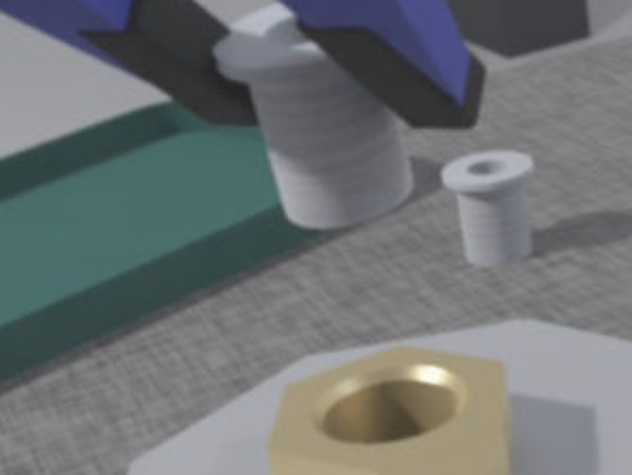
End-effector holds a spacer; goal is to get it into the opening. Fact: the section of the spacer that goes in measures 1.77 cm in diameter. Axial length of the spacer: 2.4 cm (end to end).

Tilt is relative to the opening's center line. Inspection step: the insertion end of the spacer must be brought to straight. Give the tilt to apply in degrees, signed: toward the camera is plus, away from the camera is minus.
6°
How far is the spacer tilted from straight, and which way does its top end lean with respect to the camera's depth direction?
6 degrees, top end toward the camera
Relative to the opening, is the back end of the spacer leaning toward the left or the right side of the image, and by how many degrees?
Toward the left side, 4 degrees
